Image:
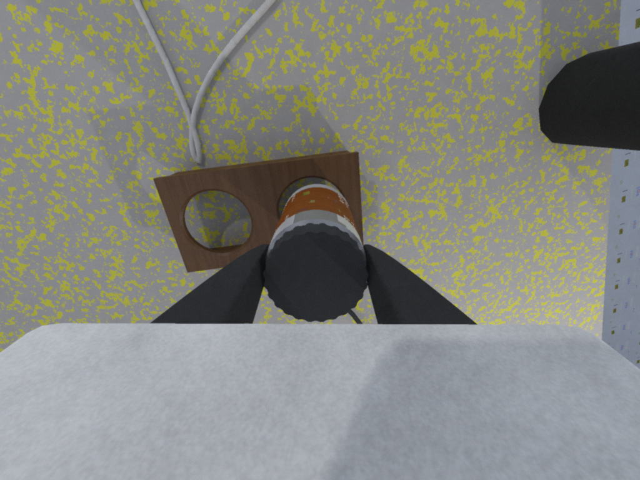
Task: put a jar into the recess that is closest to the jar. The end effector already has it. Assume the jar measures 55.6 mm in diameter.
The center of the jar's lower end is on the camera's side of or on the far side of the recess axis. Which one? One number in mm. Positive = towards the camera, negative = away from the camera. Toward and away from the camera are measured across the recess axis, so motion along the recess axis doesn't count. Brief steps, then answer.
Leading end at [317, 216], recess at [312, 211]
Gap along the axis ≈ 12.2 mm
Pushed straight in, it lands at [316, 211]
Its miss has a component of 1.0 px away from the camera
Scale that way ≈ 1.08 px/mm
Offset = 1.0 / 1.08 = 0.9 mm
=> -0.9
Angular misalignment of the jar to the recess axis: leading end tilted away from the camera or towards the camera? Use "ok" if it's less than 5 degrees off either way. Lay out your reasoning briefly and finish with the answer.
If it were straight, the jar would be seen about 20° from end-on
It's seen about 18° from end-on
Its back end leans 20 - 18 = 2° towards the camera, so its leading end points away from the camera
=> ok
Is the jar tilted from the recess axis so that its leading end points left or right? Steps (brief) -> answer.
Leading end at [317, 216]
50 mm back along its center line: [316, 239]
If it were straight, that would be at [321, 240]
The difference has a component of 4.9 px left
At about 1.47 px/mm, that's 4.9 / 1.47 = 3.3 mm
Its back end leans asin(3.3 / 50) = 4° that way, so its leading end points right
=> right
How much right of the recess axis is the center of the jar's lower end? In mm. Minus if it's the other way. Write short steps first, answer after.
Leading end at [317, 216], recess at [312, 211]
Gap along the axis ≈ 12.2 mm
Pushed straight in, it lands at [316, 211]
Its miss has a component of 3.9 px right
Scale that way ≈ 1.13 px/mm
Offset = 3.9 / 1.13 = 3.5 mm
=> 3.5
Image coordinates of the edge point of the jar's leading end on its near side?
[312, 186]
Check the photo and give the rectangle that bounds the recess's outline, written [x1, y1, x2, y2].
[278, 178, 345, 241]
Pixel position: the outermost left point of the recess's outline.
[279, 217]
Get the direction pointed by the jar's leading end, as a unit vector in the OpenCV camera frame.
[0.00, -0.39, 0.92]
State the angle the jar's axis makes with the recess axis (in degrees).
4 degrees
